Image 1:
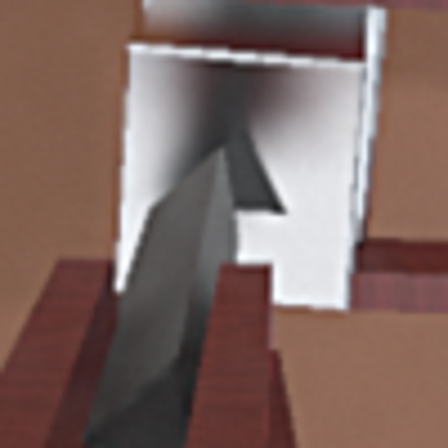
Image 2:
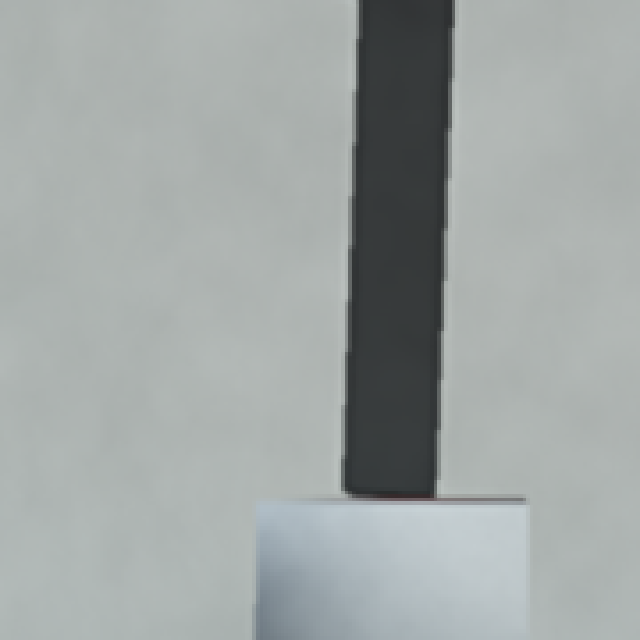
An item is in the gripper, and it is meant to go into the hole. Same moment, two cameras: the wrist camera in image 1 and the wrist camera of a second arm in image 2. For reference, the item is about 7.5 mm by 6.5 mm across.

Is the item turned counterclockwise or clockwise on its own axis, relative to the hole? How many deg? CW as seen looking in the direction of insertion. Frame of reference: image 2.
clockwise, 15°
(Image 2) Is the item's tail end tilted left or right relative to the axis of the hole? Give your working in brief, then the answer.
Tip at (383, 500)
30 mm back along its center line: (397, 109)
If it were straight, that would be at (385, 110)
The difference has a component of 12.1 px right
At about 12.97 px/mm, that's 12.1 / 12.97 = 0.9 mm
Its tail end leans asin(0.9 / 30) = 2° that way, so its tip points left
Answer: right
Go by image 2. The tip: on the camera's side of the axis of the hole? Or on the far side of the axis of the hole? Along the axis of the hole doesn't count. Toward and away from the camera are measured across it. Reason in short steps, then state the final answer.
Image 2: tip at (383, 500), hole at (398, 512)
Image 1: tip at (203, 198), hole at (238, 181)
Let g be the gap along the axis, d the offset away from image 2's camera, and s the offset to the right in image 2
s ≈ -1.1 mm
In image 2 it looks 0.9 mm out along the axis: 0.99 g - 0.12 d = 0.9
In image 1 it looks -2.3 mm across the axis (right is positive): -0.98 d - 0.2 s = -2.3
Solving: g = 1.2 mm, d = 2.6 mm
Answer: far side
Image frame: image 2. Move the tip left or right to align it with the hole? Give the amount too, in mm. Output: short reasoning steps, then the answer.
Tip at (383, 500), hole at (398, 512)
Gap along the axis ≈ 1.3 mm
Pushed straight in, it lands at (383, 516)
Its miss has a component of 14.7 px left
Scale that way ≈ 13.01 px/mm
Offset = 14.7 / 13.01 = 1.1 mm
Answer: right, 1.1 mm
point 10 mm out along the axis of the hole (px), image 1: (231, 210)
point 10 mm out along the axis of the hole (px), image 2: (399, 381)
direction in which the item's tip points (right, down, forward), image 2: [-0.04, 1.00, 0.03]
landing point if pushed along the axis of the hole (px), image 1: (204, 194)
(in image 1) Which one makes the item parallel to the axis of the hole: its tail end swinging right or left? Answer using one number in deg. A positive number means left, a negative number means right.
1
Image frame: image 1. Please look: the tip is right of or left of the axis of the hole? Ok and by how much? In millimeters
left, 2.6 mm
